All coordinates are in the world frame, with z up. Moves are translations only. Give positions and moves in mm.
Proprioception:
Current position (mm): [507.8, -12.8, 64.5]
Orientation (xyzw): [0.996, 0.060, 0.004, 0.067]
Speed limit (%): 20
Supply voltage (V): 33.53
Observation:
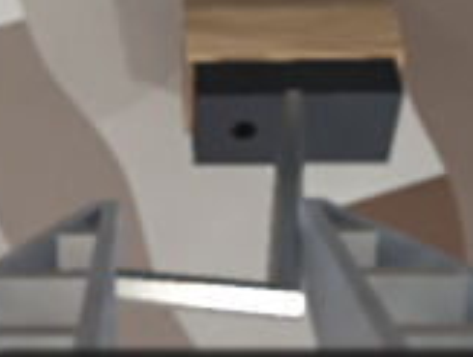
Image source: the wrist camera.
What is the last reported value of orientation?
[0.996, 0.060, 0.004, 0.067]
